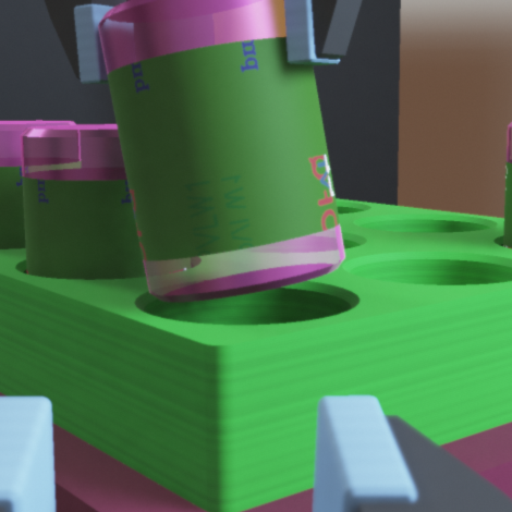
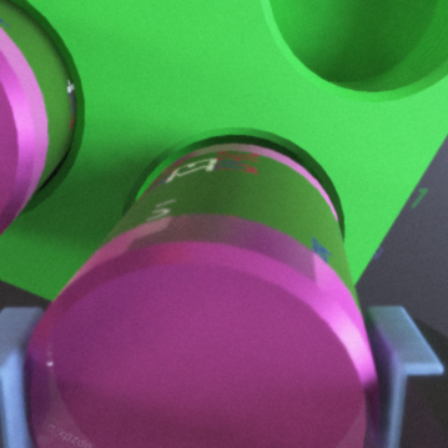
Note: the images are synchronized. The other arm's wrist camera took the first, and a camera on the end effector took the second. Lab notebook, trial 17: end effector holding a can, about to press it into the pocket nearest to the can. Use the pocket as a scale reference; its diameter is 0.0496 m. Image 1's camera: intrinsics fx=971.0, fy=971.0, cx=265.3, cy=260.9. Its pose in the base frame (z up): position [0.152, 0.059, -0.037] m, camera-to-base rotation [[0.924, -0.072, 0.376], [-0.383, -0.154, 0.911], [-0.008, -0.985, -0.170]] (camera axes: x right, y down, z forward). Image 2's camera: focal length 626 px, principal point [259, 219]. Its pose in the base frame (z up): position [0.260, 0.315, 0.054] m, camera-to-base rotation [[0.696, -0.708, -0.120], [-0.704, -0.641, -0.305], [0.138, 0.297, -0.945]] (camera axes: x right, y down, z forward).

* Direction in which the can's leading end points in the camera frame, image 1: [0.18, 0.98, 0.10]
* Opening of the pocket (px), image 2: [234, 240]
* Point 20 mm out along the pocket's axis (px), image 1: [246, 215]
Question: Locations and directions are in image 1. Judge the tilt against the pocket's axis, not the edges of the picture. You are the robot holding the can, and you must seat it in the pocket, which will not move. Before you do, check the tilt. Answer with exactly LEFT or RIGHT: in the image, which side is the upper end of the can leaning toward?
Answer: LEFT
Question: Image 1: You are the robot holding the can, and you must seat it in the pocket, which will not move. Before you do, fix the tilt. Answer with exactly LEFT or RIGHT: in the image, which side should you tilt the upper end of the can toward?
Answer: RIGHT
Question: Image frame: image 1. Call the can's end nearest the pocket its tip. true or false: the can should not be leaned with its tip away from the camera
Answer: false
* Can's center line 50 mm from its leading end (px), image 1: [210, 72]
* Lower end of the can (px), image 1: [248, 281]
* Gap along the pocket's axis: 4.1 mm
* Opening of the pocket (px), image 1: [247, 298]
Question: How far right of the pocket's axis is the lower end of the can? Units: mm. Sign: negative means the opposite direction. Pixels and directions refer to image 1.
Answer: 0.3
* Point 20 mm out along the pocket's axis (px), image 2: [244, 272]
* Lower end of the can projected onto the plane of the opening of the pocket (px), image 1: [249, 298]
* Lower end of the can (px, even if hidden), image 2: [236, 243]
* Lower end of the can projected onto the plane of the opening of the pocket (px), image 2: [235, 238]
